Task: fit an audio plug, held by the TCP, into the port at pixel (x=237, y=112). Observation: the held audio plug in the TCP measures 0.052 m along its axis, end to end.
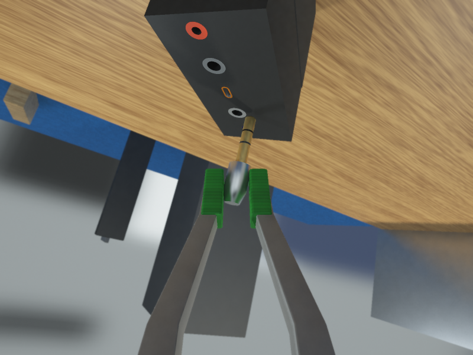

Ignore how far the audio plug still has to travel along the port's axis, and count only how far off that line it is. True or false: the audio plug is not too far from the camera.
True
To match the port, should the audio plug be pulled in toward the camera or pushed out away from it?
Pushed out
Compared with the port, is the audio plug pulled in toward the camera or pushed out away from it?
Pulled in
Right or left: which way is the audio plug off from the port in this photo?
It's off to the right.
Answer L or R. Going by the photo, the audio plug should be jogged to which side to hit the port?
L
